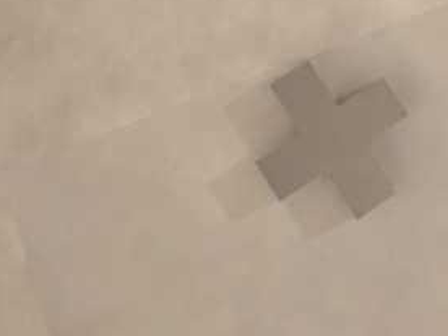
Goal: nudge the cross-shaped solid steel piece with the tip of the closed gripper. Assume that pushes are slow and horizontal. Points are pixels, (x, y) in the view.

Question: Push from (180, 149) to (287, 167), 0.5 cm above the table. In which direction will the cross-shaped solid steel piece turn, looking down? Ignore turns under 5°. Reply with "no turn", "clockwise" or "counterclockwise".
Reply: counterclockwise
